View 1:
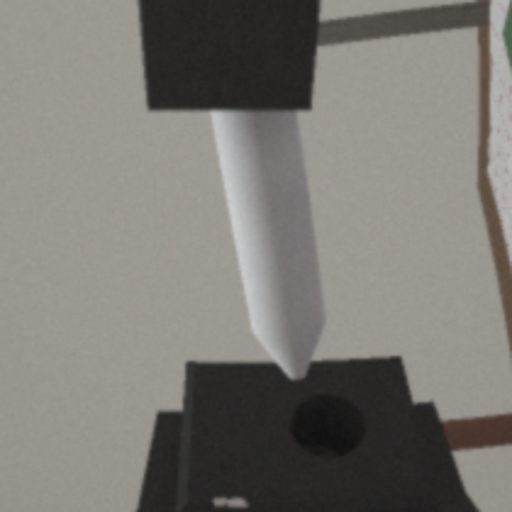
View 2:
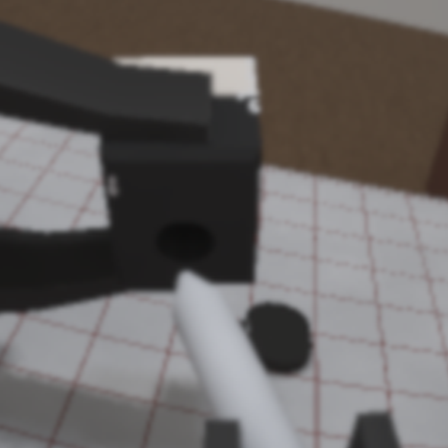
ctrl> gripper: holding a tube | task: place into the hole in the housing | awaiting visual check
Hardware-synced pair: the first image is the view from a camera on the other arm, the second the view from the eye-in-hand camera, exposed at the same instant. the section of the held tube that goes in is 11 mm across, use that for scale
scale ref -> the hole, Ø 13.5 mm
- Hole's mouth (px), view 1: [328, 425]
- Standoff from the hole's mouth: 15.9 mm

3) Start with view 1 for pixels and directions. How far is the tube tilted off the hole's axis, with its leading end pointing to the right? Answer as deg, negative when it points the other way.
14.1

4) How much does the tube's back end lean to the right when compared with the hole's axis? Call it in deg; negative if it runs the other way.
-14.1
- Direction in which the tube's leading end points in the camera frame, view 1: [0.17, 0.96, 0.24]
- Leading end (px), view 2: [185, 277]

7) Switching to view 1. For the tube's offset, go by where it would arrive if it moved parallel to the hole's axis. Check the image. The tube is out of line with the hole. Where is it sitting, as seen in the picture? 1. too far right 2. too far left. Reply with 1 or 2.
2
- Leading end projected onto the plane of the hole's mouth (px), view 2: [186, 221]
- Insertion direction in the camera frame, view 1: [-0.01, 0.86, 0.51]
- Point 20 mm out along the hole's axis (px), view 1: [344, 359]
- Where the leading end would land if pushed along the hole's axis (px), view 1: [289, 424]
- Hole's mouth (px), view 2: [185, 242]
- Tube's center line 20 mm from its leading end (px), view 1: [279, 262]

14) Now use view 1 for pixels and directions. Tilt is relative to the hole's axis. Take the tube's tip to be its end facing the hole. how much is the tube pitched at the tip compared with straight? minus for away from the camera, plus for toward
+14.2°

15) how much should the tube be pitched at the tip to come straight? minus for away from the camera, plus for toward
-14.2°
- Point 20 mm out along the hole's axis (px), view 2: [183, 313]
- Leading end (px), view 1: [297, 374]

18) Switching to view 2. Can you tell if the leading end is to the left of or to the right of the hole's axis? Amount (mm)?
0.2 mm right
